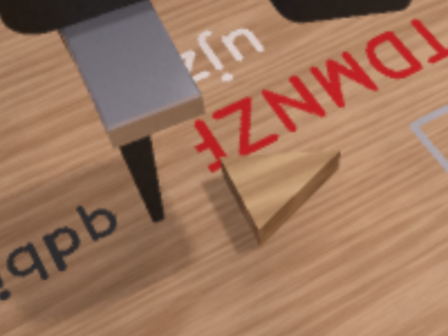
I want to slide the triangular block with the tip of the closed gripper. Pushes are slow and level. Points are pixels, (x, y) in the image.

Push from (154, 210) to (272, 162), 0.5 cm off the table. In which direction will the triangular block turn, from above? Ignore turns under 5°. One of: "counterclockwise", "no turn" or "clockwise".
clockwise
